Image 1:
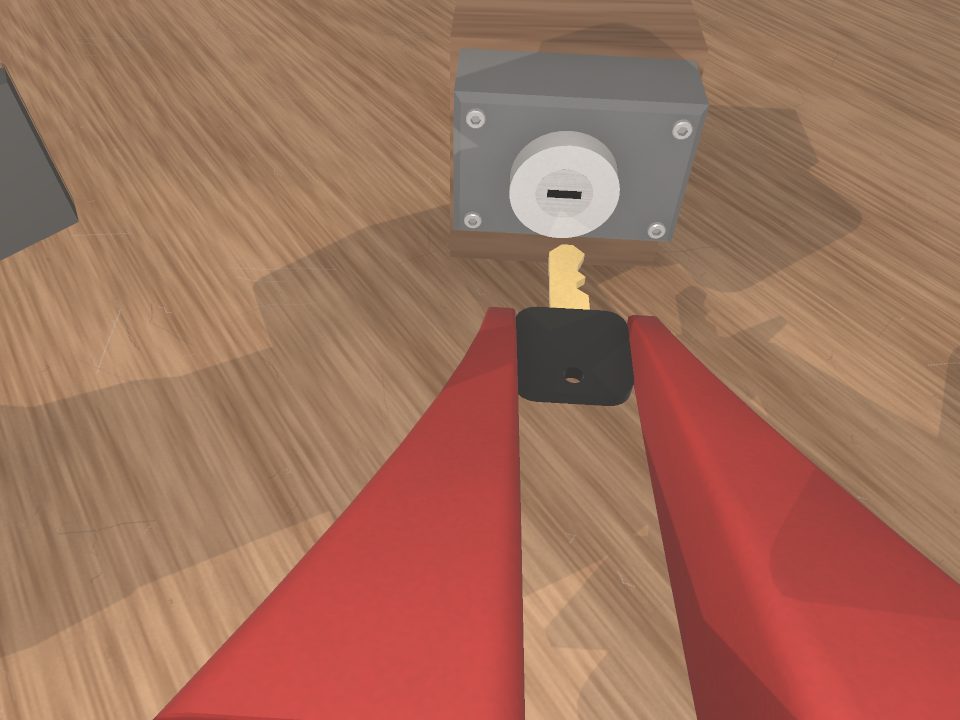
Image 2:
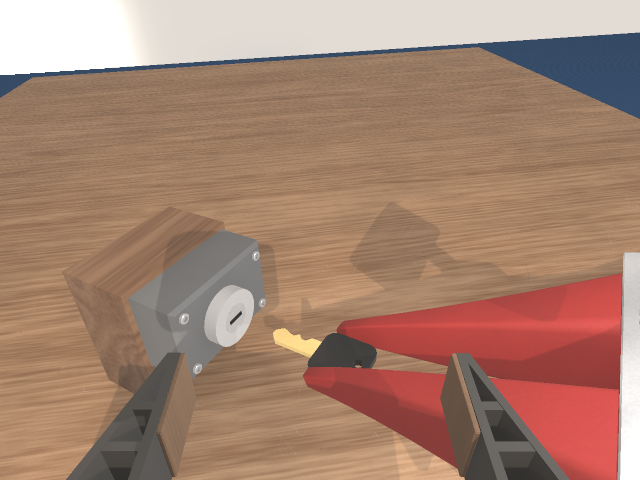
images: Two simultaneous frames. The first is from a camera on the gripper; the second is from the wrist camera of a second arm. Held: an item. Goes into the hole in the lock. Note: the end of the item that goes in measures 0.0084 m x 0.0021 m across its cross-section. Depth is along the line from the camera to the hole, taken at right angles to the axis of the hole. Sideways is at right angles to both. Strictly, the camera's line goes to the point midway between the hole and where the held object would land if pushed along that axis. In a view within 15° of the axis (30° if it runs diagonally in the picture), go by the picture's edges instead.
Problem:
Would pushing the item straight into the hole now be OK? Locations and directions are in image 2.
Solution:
Yes. It's lined up and straight, so slide it straight in.
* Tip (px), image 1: x=566, y=248
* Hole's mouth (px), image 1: x=564, y=194
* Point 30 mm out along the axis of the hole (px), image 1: x=567, y=272
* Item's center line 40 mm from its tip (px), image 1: x=572, y=378
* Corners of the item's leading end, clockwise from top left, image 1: x=561, y=244, x=572, y=245, x=571, y=252, x=560, y=251
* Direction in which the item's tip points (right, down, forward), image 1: [0.05, -0.74, 0.68]
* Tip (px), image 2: x=274, y=333
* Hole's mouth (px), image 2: x=235, y=317
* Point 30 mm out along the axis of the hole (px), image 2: x=291, y=339
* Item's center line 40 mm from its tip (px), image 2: x=356, y=366
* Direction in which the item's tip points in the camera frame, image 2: [-0.87, -0.24, 0.43]
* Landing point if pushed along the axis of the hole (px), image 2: x=236, y=317
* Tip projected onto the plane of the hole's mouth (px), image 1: x=564, y=194
